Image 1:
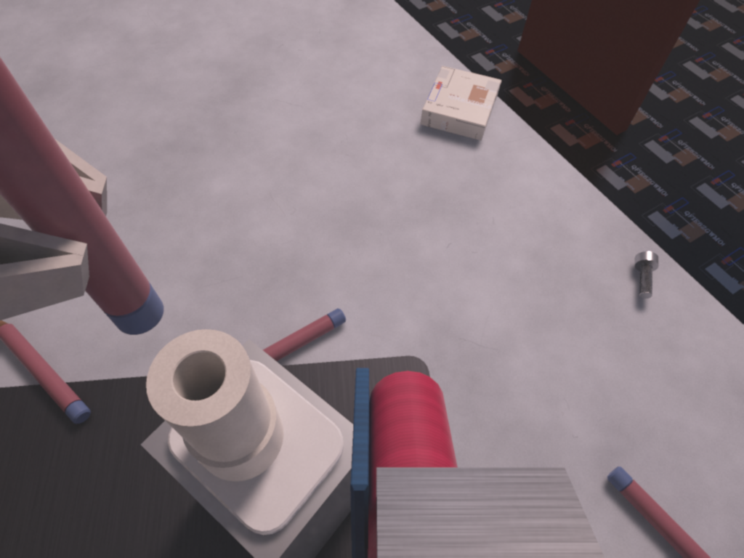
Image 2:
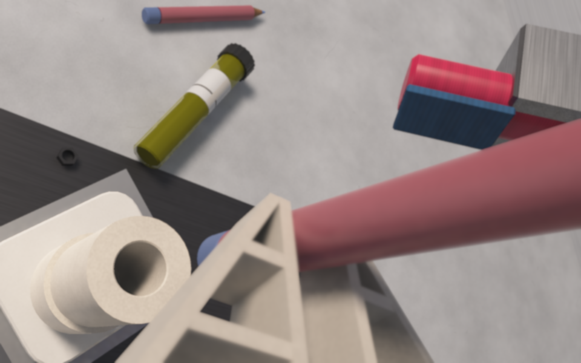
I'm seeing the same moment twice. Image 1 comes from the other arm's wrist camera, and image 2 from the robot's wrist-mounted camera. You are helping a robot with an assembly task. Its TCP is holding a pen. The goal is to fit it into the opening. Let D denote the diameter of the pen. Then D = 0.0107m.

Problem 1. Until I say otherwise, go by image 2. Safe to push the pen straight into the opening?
Not yet. Shift the pen 2.9 mm toward the top of the picture. Then slide it straight in.
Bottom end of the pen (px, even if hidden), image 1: (140,315)
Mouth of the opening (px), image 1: (198,375)
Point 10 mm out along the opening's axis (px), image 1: (189,362)
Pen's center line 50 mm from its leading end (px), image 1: (17,152)
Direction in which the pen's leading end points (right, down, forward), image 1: [-0.01, 0.53, 0.85]
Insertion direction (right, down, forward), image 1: [-0.02, 0.52, 0.85]
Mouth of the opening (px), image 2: (141,268)
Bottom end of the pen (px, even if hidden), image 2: (217,259)
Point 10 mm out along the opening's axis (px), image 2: (154,264)
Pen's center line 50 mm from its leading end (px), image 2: (370,223)
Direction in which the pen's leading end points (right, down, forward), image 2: [-0.55, 0.22, 0.80]
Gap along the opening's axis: 43.0 mm
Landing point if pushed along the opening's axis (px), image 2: (147,277)
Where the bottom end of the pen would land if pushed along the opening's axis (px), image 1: (191,383)
